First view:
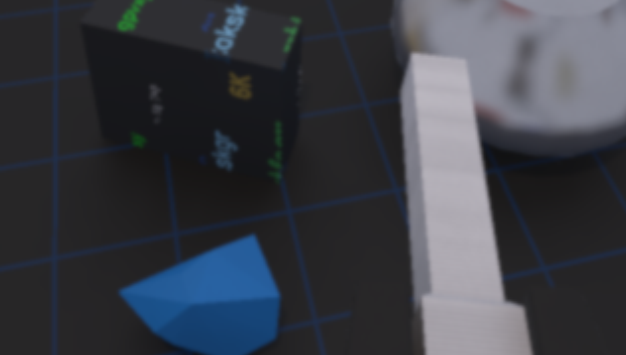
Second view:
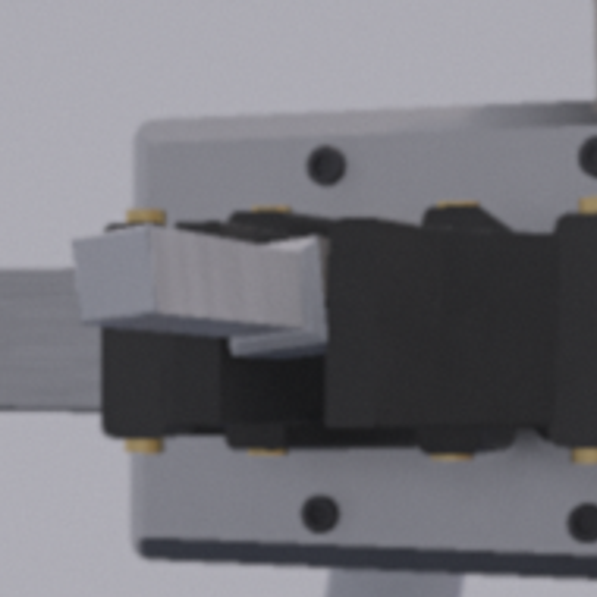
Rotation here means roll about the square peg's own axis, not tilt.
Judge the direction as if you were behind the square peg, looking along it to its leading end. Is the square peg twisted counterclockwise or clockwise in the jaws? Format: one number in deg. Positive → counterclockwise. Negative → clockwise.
-7
